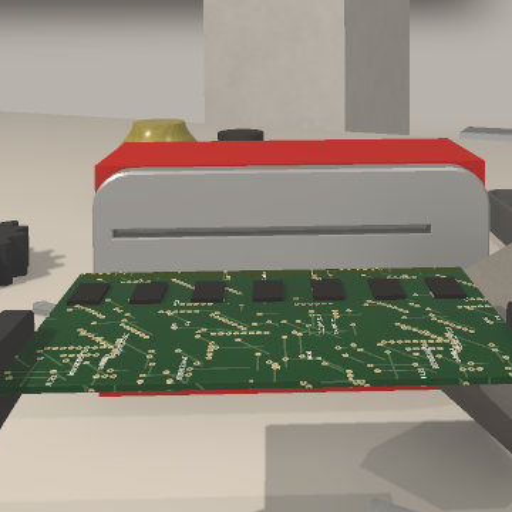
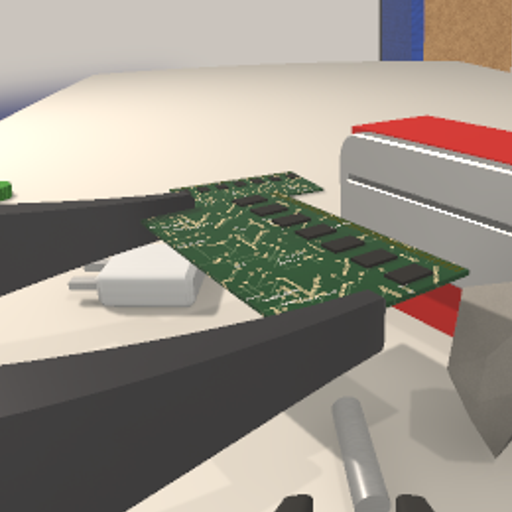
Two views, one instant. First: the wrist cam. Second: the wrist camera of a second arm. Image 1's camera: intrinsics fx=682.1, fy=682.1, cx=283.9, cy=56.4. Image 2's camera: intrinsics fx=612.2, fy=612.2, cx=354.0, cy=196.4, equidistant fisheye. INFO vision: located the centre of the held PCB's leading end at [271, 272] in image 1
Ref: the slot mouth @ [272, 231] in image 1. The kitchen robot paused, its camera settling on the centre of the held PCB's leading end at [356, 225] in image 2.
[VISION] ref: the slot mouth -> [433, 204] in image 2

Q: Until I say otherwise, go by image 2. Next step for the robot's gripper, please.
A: It's lined up and straight, so push it straight in.
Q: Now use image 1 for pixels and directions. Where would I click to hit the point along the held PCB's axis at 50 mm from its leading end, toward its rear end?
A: [272, 367]
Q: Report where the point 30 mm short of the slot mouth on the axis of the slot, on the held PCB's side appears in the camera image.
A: [273, 264]
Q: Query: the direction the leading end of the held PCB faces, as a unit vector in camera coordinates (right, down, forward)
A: [-0.02, -0.04, 1.00]
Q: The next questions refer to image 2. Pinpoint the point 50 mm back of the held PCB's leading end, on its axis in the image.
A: [219, 262]
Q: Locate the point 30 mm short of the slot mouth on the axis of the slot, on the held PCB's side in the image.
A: [370, 222]
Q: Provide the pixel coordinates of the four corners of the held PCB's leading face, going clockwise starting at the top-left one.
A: [279, 192], [463, 266], [462, 272], [280, 196]
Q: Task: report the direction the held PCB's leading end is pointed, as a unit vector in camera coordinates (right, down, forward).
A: [0.78, -0.18, 0.60]
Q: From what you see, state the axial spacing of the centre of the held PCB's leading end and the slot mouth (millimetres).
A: 35.8 mm
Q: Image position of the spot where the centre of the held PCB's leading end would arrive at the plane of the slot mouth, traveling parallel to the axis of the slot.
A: [432, 204]
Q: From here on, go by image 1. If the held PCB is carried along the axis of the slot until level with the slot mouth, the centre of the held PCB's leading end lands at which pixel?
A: [271, 232]
